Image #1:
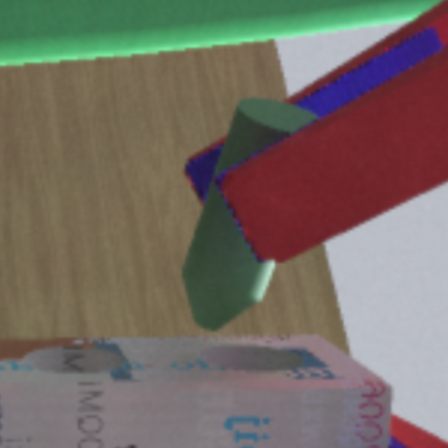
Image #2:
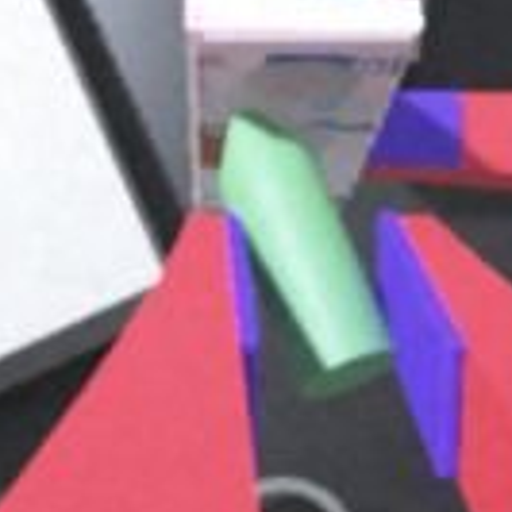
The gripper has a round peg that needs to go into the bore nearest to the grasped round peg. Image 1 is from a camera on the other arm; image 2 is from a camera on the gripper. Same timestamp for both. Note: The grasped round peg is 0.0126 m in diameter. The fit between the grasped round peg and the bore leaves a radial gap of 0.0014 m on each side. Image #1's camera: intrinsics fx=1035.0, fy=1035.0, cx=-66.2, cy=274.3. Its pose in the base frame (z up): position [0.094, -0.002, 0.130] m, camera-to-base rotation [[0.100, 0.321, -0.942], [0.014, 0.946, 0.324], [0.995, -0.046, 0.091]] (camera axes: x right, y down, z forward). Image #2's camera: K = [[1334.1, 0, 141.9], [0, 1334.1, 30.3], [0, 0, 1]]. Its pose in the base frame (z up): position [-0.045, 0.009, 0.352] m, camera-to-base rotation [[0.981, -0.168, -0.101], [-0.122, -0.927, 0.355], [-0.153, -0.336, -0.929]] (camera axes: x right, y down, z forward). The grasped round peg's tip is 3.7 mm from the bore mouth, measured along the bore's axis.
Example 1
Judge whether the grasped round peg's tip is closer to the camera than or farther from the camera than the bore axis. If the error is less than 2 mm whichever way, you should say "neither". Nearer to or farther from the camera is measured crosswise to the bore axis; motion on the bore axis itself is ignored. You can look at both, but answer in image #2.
farther
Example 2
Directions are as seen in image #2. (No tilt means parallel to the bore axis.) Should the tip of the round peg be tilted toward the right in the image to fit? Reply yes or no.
yes
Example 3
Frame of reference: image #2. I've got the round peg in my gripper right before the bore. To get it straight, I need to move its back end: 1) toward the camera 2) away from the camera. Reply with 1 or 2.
2
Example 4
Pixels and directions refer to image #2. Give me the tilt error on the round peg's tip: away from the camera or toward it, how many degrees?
Away from the camera, 10°
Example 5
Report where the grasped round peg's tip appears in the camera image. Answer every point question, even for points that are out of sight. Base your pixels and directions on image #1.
(207, 322)
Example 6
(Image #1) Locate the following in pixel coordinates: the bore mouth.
(250, 357)
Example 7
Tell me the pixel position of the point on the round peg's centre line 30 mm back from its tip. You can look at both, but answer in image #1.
(270, 148)
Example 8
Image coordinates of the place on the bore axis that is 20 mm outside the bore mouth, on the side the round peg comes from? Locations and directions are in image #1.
(255, 225)
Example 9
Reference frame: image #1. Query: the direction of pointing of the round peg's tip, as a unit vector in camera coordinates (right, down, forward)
[-0.17, 0.85, 0.50]
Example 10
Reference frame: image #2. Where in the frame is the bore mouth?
(301, 80)
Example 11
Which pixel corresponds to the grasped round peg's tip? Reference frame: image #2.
(245, 120)
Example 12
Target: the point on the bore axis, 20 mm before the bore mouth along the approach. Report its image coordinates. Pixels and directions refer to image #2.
(305, 238)
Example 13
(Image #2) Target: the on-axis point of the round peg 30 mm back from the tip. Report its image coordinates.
(334, 333)
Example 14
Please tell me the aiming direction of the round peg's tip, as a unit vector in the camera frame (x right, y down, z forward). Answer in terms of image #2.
[-0.31, -0.80, 0.51]
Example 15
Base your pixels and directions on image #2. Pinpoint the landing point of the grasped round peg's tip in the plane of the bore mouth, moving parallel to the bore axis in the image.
(244, 92)
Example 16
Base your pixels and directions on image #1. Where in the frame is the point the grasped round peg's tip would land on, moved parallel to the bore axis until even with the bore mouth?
(206, 346)
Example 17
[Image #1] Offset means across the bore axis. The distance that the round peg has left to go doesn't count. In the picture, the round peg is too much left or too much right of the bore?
Too much left
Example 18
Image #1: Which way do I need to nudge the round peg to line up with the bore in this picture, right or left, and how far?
Right, 6.5 mm
